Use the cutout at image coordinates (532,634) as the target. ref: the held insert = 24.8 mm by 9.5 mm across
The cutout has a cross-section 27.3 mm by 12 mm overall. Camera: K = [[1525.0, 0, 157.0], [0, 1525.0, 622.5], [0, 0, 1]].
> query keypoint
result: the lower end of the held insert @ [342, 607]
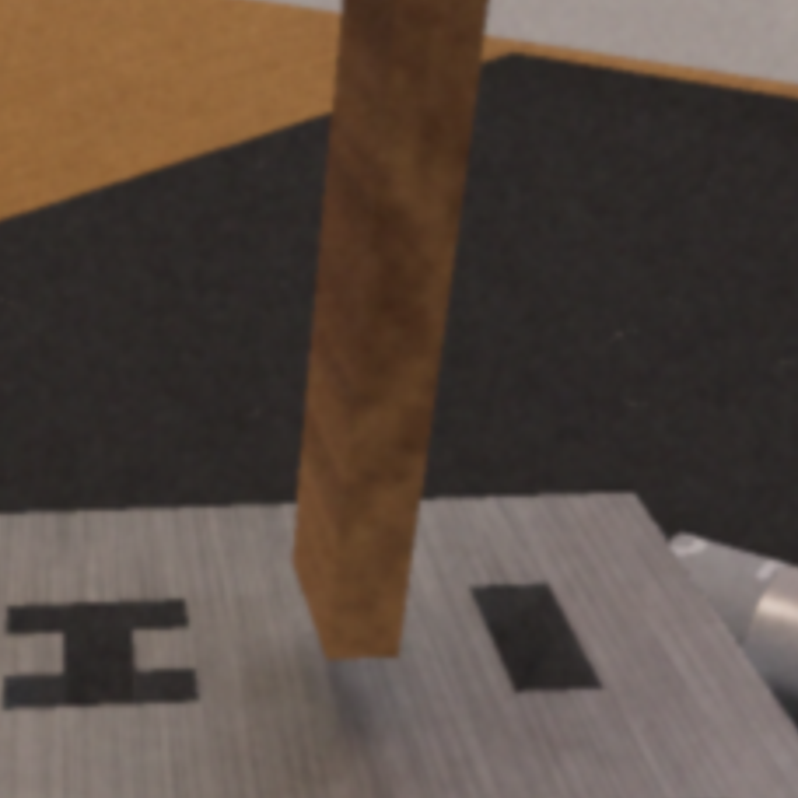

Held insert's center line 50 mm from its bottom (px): [383, 244]
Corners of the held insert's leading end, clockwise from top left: [291, 561], [357, 560], [398, 657], [326, 659]
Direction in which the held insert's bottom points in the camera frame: [-0.03, 0.84, 0.54]
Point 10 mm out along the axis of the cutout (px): [541, 573]
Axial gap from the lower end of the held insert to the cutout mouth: 8 mm
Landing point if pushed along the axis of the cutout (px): [339, 656]
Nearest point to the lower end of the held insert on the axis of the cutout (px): [540, 586]
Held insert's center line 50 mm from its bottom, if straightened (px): [367, 244]

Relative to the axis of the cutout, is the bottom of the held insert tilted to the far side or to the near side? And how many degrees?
0°

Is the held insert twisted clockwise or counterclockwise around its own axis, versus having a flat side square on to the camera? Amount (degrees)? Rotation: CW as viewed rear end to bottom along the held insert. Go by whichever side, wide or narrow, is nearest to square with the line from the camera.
Counterclockwise, 15°

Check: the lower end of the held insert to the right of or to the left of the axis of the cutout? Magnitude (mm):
Left, 26 mm

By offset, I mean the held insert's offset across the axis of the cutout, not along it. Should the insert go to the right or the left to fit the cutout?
It should go to the right.

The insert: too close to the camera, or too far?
Too close

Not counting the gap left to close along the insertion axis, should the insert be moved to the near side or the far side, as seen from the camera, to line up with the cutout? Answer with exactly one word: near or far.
far

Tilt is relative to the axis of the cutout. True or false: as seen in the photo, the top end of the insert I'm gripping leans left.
False

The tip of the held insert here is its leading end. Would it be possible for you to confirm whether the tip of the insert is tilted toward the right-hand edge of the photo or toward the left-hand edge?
It is tilted toward the left-hand edge.

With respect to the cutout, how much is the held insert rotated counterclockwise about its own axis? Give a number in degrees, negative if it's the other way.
+3
